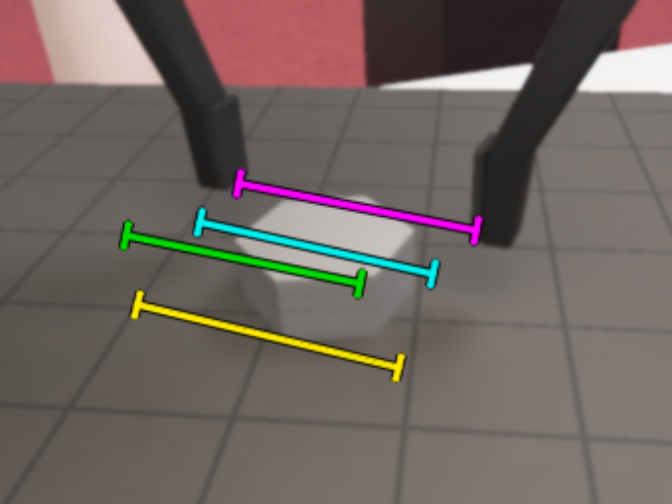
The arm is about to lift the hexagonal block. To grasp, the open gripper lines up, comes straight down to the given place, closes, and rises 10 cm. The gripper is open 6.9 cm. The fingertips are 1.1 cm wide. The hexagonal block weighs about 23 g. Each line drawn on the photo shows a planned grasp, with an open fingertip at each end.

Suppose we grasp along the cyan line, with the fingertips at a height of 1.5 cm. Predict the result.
It's held firmly, and lifts cleanly.
